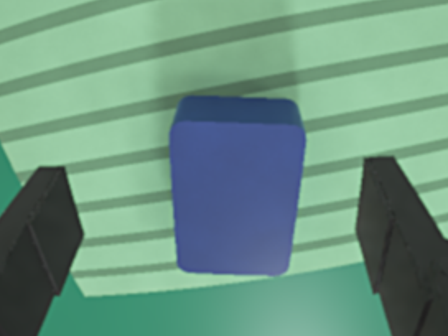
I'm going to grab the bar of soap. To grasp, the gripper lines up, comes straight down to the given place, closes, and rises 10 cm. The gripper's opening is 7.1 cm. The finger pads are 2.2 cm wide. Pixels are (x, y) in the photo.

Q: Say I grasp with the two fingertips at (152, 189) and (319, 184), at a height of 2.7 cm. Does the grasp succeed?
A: No.
